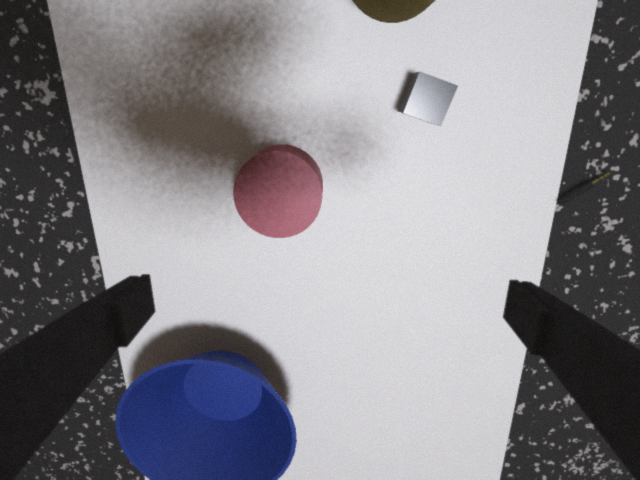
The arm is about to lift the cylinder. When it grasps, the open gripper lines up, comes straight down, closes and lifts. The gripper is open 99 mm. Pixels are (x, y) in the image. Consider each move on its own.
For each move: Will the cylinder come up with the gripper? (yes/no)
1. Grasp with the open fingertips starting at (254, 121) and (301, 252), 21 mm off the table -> yes
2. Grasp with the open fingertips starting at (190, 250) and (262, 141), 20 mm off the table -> no
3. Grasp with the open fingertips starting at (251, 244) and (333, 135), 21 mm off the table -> yes
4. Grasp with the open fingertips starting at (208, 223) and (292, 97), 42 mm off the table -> no
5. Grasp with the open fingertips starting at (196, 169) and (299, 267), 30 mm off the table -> no
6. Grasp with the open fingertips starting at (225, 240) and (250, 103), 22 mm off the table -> no
